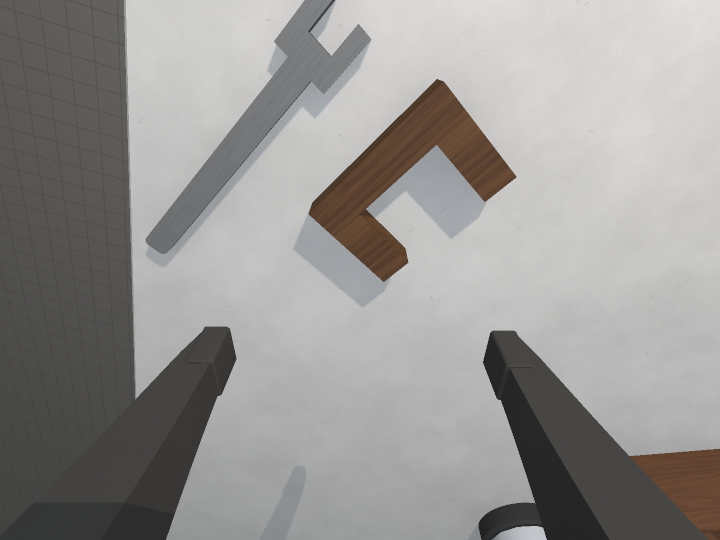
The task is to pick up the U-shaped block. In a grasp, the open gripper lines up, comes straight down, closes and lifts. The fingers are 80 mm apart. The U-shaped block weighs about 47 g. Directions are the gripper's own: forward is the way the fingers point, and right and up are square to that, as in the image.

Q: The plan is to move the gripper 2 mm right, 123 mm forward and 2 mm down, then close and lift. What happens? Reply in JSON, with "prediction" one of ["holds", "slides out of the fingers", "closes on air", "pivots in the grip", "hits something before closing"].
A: {"prediction": "holds"}

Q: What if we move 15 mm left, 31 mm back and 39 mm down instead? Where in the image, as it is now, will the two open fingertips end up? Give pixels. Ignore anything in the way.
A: [172, 511] and [439, 515]

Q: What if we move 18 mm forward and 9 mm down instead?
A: [251, 329] and [467, 332]

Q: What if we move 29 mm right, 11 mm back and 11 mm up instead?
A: [318, 343] and [607, 347]

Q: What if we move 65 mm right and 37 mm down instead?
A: [425, 421] and [643, 424]

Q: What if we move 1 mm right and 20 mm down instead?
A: [245, 388] and [477, 391]

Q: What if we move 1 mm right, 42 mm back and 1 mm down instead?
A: [182, 477] and [545, 482]

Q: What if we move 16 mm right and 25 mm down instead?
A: [290, 397] and [517, 400]

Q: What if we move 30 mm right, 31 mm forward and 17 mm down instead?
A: [335, 324] and [528, 327]
